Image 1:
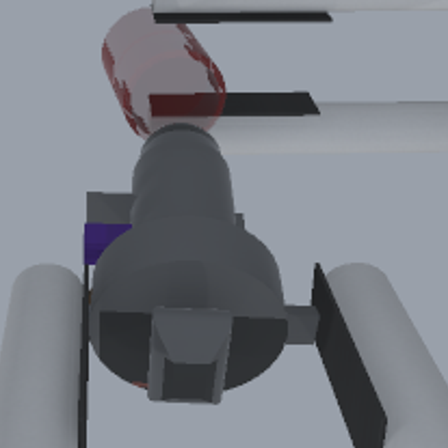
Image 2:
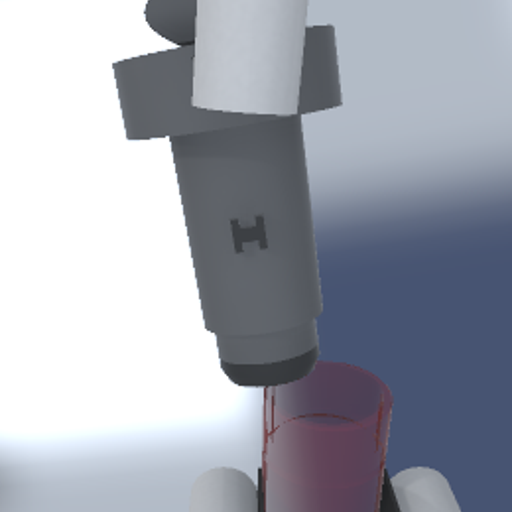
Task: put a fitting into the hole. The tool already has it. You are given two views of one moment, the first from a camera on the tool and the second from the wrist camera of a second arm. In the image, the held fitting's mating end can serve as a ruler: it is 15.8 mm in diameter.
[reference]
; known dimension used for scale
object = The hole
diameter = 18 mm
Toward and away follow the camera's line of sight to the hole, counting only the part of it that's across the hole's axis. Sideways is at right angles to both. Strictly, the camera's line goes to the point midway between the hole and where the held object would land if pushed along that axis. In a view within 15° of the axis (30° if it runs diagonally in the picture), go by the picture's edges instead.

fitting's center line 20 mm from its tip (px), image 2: x=252, y=246
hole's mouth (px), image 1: x=175, y=100
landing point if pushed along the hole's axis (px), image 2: x=271, y=393
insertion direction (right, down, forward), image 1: [-0.15, -0.47, 0.87]
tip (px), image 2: x=271, y=371
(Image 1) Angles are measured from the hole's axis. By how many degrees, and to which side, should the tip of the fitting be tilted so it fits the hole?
15° to the left
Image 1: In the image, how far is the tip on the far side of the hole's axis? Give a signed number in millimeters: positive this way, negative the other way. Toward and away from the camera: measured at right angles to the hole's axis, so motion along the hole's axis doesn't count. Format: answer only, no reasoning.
8.3
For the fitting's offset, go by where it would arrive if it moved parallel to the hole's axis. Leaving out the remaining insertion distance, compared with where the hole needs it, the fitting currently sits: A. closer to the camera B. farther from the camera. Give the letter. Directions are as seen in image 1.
B
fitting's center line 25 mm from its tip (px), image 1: x=183, y=234
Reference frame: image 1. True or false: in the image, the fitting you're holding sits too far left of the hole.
True
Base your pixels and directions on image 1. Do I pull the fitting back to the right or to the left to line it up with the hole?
right
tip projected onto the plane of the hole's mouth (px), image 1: x=175, y=141
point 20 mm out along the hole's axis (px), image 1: x=201, y=145
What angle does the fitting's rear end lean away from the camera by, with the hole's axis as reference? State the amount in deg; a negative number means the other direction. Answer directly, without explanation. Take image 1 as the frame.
3
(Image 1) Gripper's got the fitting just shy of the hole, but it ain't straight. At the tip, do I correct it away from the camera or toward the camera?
Away
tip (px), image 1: x=180, y=150
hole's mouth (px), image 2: x=328, y=392
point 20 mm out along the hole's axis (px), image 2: x=336, y=278
